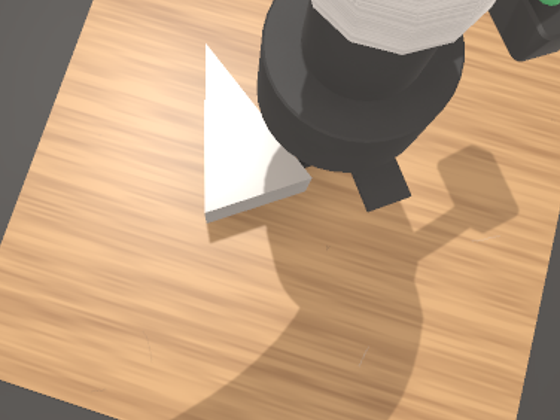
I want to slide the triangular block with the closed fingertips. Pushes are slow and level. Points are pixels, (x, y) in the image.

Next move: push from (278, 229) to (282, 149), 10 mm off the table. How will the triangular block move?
It slides, and turns counterclockwise by about 30° (seen from above).
